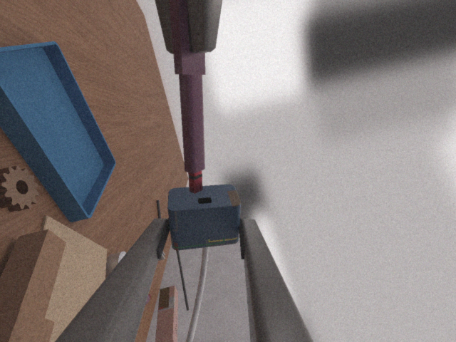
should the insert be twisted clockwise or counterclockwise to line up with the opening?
clockwise
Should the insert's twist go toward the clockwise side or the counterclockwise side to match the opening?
clockwise
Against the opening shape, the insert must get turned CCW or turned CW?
CW
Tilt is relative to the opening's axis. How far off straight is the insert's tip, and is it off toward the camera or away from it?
6°, toward the camera
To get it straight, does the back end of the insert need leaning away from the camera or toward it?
Toward the camera
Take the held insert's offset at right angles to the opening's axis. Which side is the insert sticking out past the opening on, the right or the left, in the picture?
left
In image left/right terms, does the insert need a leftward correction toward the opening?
No
